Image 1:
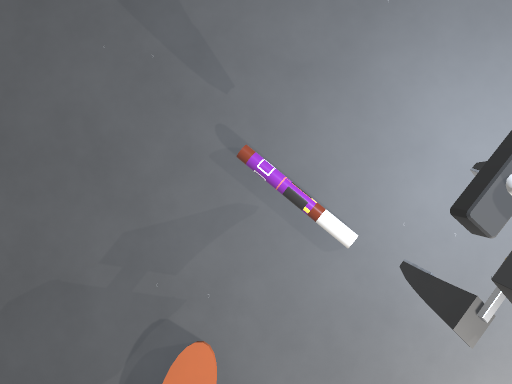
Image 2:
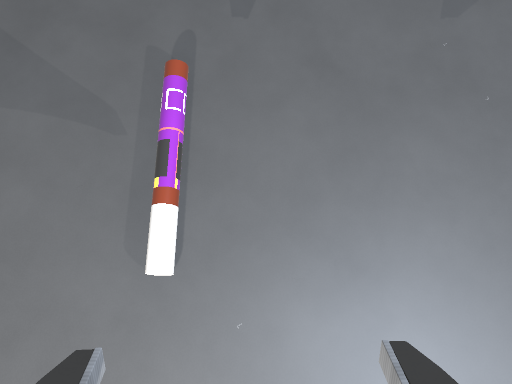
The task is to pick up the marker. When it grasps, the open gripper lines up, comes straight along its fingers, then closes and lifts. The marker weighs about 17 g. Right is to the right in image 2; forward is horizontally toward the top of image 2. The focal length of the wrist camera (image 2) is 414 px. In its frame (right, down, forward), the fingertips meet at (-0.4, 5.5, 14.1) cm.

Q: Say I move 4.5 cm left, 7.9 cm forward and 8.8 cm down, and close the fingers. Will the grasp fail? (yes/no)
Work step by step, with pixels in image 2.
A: Open fingertips: (89, 205) and (247, 203)
Their height above the table: 1.2 cm
Way in: clear.
The fingers overlap it by 1.0 cm from their tips.
Width at the pads: 1.5 cm
Once gripped, the pads press on it about 5° from head-on.
Weight: about 17 g
Center of mass: (168, 162)
The pads can hold that.
Answer: no

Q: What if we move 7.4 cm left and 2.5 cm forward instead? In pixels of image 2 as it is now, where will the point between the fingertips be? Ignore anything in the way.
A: (37, 278)
